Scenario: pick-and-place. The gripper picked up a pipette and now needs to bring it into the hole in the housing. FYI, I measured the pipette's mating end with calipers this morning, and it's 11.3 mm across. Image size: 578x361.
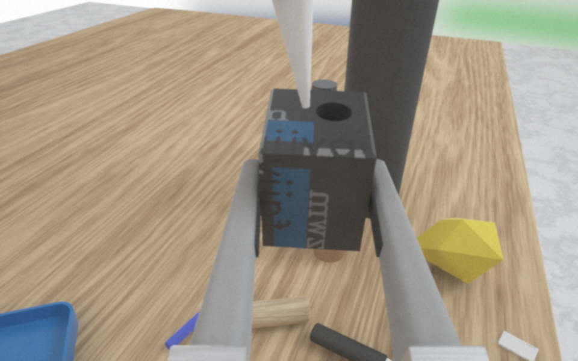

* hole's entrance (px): (333,111)
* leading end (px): (305,106)
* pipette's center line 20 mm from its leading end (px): (298,42)
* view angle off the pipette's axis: 61°
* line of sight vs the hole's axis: 59°
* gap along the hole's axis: 0.0061 m
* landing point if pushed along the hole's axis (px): (305,123)

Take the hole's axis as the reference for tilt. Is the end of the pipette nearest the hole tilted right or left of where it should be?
right

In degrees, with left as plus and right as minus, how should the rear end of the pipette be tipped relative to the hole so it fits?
-8°

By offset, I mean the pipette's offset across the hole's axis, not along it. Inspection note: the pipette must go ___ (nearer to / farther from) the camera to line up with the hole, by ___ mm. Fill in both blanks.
Farther from, 8.1 mm

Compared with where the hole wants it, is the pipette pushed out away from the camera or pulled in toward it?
Pulled in
